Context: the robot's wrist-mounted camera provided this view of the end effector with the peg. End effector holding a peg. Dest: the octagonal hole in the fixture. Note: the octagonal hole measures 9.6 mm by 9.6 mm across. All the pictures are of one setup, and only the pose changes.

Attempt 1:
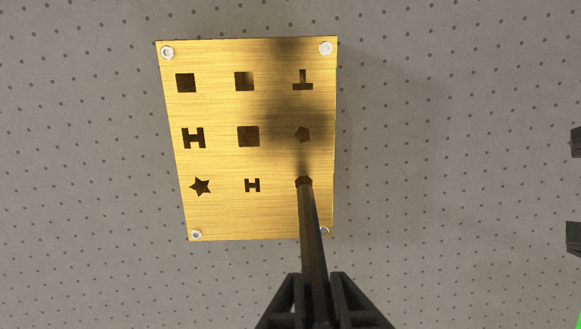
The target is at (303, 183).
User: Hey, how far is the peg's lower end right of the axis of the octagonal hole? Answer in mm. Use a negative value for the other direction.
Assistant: 0.0

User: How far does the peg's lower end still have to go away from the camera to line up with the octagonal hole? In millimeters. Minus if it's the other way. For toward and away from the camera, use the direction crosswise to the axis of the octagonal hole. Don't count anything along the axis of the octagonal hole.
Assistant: 0.0

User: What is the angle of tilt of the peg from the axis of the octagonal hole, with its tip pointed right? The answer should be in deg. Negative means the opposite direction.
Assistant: 0

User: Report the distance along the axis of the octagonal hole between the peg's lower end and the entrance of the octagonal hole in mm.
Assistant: 9.2 mm

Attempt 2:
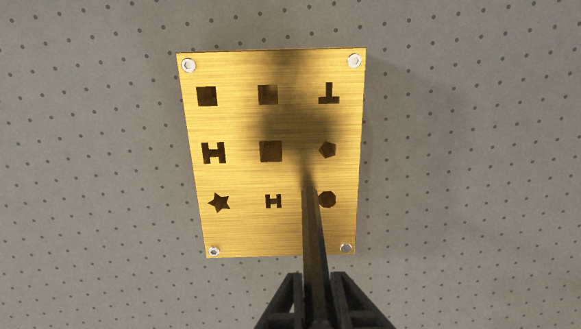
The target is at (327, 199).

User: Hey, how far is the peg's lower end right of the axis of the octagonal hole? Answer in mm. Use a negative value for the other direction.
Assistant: -8.5

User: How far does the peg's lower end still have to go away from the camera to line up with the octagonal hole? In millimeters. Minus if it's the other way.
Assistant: 5.7

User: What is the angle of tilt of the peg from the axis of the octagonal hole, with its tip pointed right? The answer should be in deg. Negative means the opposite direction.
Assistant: 1

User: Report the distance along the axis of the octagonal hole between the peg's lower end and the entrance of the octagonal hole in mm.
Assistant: 0.3 mm

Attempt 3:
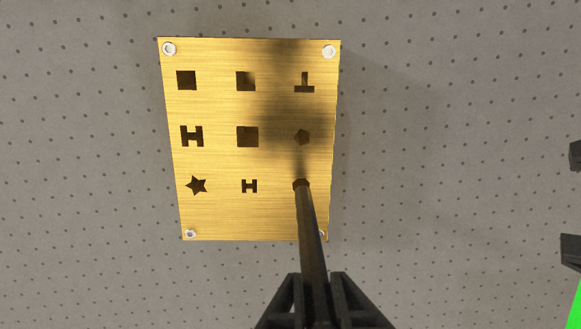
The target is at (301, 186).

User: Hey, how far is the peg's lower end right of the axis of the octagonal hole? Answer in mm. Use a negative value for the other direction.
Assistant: 0.3

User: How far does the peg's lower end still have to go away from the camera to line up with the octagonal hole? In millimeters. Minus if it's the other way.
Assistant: 0.5

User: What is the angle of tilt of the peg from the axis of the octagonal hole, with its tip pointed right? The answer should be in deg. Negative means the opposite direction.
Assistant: -1

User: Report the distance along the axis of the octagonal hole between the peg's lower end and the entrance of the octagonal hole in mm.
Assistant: 8.2 mm

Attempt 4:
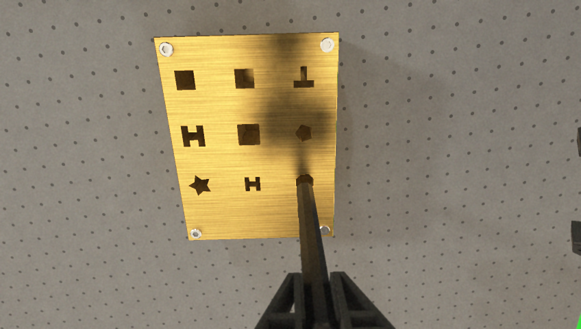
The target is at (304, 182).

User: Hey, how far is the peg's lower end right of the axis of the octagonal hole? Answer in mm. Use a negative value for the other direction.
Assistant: -0.6

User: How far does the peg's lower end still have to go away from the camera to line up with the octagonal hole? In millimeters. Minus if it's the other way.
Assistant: -0.2

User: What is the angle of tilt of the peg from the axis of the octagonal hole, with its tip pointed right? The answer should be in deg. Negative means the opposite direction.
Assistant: 0

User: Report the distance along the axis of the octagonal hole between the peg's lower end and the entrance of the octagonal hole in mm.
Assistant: 7.8 mm

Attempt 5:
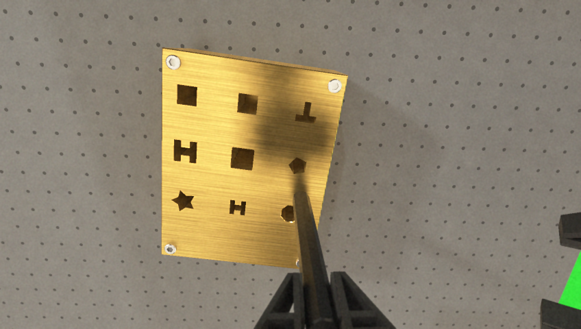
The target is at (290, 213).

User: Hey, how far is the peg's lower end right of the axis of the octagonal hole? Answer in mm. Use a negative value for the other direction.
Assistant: 6.2

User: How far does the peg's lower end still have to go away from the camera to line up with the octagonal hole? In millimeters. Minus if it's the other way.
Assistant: 9.4

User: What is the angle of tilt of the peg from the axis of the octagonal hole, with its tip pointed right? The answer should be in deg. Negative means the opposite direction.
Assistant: -1

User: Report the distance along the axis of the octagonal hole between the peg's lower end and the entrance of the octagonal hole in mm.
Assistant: 1.1 mm

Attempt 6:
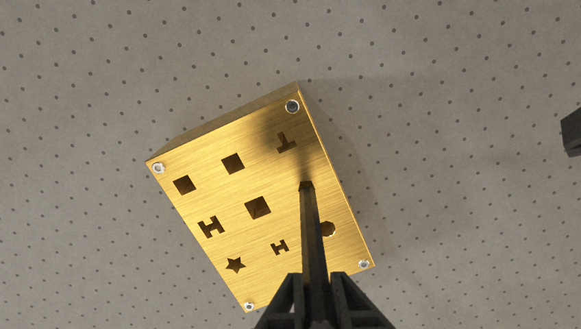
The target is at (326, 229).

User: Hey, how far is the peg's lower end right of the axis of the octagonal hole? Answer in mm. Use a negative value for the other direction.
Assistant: -6.6

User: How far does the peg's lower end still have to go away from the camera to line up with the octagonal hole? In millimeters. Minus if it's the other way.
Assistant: 23.5

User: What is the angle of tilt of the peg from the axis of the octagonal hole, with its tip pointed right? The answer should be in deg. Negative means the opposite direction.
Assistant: 1

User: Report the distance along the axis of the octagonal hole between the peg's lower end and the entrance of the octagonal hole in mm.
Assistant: 0.7 mm

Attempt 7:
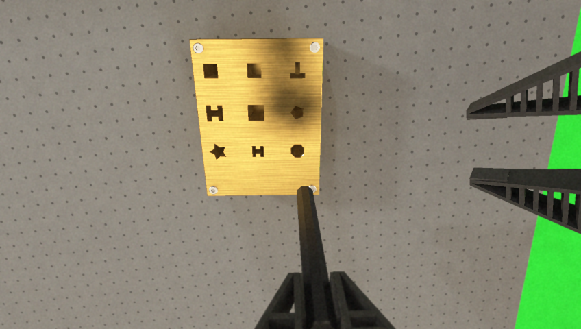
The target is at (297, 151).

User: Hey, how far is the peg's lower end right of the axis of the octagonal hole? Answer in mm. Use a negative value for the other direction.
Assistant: 1.5

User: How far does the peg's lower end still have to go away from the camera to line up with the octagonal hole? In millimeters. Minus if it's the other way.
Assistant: -1.3

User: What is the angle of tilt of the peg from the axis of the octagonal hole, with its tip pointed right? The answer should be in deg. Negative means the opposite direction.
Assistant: 0

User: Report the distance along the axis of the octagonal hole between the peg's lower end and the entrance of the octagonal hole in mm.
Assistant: 65.0 mm

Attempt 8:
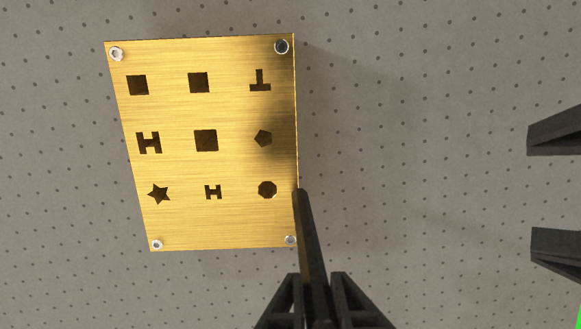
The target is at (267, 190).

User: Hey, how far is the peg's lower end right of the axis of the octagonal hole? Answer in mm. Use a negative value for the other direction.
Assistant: 16.6

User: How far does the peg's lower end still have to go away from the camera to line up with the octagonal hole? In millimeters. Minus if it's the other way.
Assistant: -1.9

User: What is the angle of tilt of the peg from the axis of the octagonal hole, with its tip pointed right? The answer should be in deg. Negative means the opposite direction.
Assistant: -3

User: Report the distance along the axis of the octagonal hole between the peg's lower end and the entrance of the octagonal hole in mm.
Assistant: 0.3 mm
